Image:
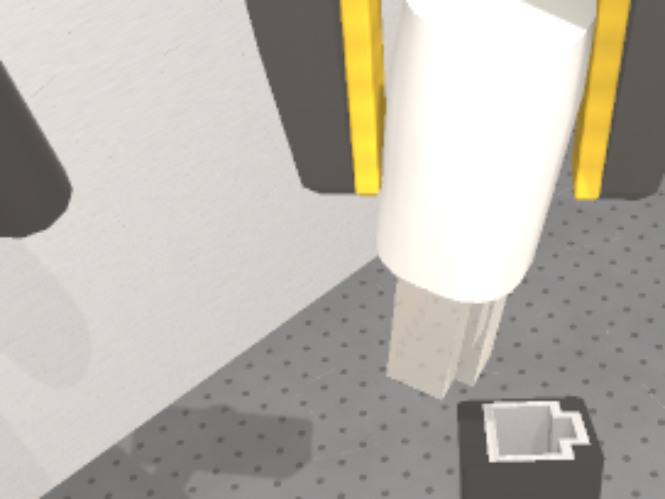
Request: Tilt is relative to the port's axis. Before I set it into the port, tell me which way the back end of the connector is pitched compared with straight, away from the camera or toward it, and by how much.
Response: Toward the camera by 26°
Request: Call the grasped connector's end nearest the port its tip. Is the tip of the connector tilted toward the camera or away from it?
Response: away
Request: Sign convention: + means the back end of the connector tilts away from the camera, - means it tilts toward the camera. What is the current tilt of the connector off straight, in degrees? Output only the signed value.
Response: -26
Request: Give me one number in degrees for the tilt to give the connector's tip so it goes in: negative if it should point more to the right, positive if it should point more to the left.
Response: -10°
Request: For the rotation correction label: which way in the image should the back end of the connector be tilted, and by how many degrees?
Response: Left, 10°
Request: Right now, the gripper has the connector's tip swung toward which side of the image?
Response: Left
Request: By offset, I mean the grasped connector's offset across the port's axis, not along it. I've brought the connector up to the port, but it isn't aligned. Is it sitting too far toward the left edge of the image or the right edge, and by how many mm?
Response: The left edge, 10.2 mm
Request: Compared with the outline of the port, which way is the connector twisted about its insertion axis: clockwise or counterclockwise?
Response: It's twisted clockwise.
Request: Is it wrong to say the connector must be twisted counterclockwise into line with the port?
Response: No
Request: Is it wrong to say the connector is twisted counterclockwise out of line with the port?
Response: Yes
